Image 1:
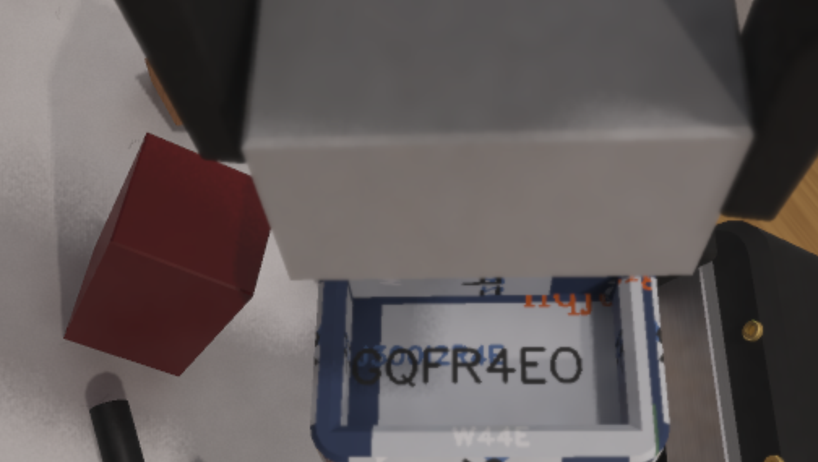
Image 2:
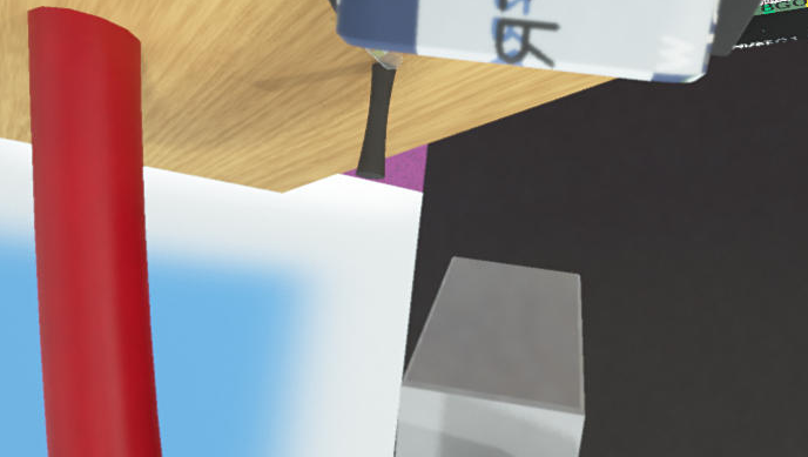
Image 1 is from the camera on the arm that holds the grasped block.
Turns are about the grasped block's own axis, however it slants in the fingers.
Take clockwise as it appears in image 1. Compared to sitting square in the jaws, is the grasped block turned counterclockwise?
Yes
